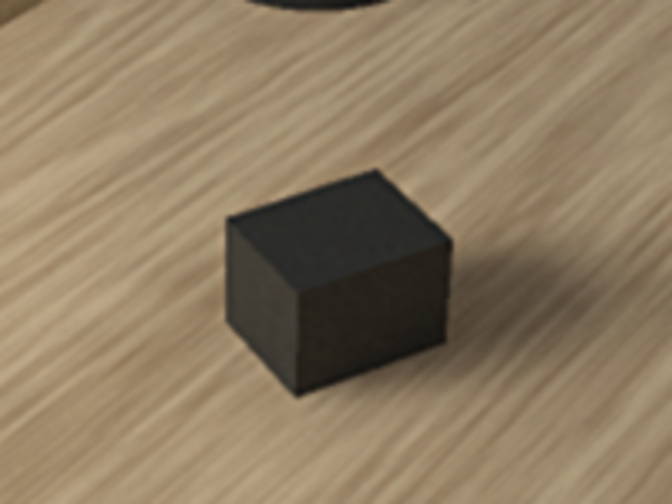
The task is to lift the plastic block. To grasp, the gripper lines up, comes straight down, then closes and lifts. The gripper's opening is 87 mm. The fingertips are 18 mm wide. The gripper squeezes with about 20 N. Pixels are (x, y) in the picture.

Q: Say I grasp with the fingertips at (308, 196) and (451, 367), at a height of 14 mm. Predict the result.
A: It's held firmly, and lifts cleanly.
